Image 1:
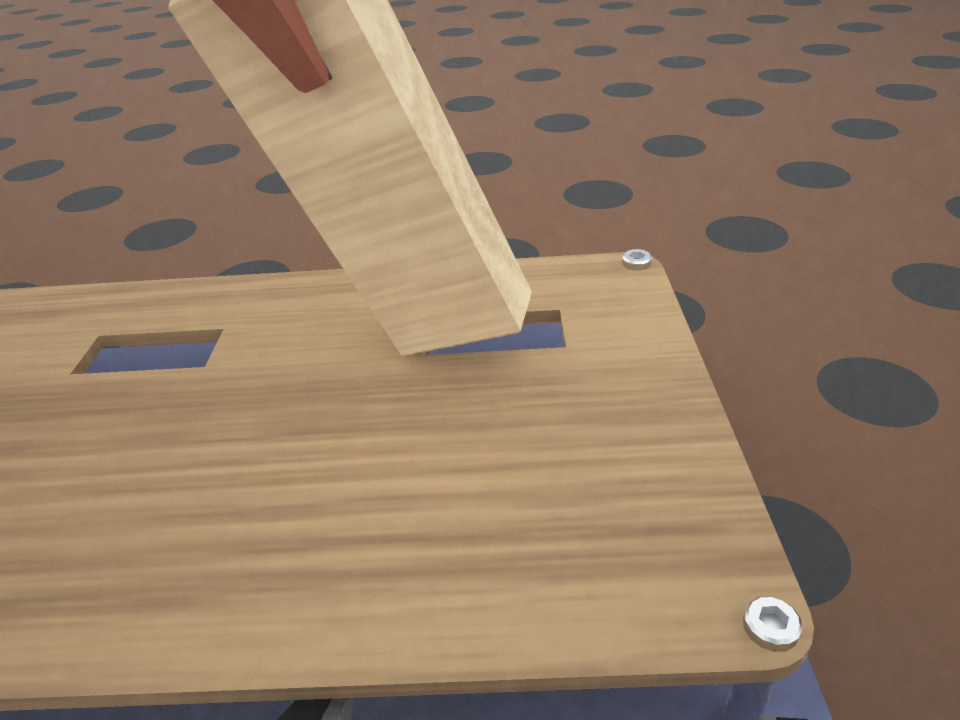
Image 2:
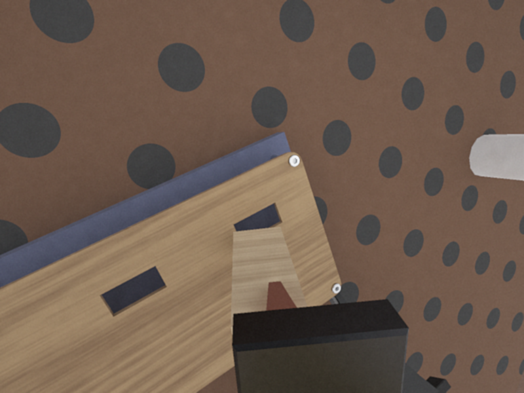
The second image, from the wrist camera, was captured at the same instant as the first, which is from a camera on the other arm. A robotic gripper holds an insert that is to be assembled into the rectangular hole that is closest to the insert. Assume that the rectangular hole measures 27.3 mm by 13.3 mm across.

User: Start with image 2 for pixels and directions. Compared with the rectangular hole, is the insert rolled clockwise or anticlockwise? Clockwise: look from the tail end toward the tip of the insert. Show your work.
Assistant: Across its tip, its midline runs from x=236, y=240 to x=278, y=235
Matched to the rectangular hole, that would run from x=238, y=245 to x=277, y=230
So it's rolled about 15° clockwise
Final answer: clockwise
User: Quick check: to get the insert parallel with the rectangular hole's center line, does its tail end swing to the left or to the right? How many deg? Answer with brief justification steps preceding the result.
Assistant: Tip at x=257, y=237
30 mm back along its center line: x=262, y=268
If it were straight, that would be at x=284, y=257
The difference has a component of 20.1 px to the left
At about 2.01 px/mm, that's 20.1 / 2.01 = 10.0 mm
Its tail end leans asin(10.0 / 30) = 19° that way, so its tip points to the right
Final answer: right, 19°
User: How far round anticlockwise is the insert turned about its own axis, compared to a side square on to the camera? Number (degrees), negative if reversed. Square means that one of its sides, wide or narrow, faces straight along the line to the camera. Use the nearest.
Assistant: -3
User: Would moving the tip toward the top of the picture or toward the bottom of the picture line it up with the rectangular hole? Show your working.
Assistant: Tip at x=257, y=237, rectangular hole at x=258, y=223
Gap along the axis ≈ 4.6 mm
Pushed straight in, it lands at x=254, y=235
Its miss has a component of 11.5 px toward the bottom of the picture
Scale that way ≈ 1.72 px/mm
Offset = 11.5 / 1.72 = 6.7 mm
Final answer: up
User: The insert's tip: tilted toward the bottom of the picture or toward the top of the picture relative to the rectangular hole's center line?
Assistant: up
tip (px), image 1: x=468, y=328
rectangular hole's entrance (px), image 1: x=495, y=331
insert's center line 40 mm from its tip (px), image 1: x=361, y=144
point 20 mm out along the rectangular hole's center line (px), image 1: x=489, y=242
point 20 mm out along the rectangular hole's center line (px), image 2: x=274, y=233
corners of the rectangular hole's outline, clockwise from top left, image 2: x=233, y=224, x=275, y=202, x=282, y=222, x=242, y=245
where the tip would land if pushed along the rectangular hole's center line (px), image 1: x=470, y=348
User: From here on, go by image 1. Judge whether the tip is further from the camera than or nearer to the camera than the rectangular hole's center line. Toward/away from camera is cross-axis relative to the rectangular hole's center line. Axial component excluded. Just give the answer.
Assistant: nearer
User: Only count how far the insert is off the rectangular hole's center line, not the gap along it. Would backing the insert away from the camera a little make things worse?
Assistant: No
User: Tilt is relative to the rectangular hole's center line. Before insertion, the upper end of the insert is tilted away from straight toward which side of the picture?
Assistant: Left
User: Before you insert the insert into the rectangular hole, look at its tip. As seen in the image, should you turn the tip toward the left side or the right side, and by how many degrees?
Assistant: The left side, 21 degrees
